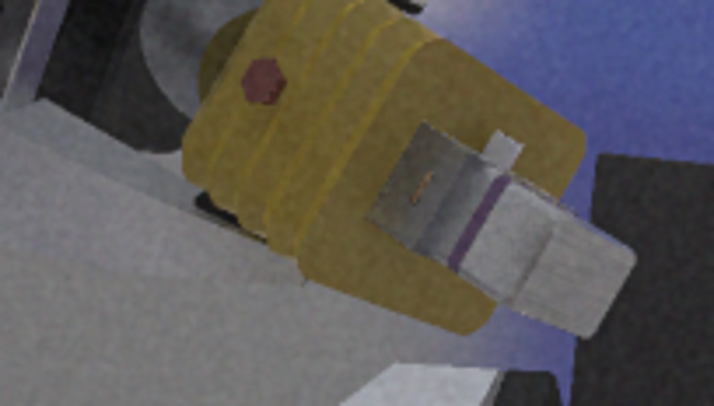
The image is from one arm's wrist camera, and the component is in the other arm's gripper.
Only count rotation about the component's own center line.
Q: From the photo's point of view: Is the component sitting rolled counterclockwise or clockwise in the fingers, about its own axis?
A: Clockwise
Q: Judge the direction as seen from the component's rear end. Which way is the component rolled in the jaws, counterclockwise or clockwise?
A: Counterclockwise
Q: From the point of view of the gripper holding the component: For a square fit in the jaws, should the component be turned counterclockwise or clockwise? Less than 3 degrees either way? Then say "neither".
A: Clockwise
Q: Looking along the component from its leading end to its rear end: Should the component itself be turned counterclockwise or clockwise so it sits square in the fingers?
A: Counterclockwise
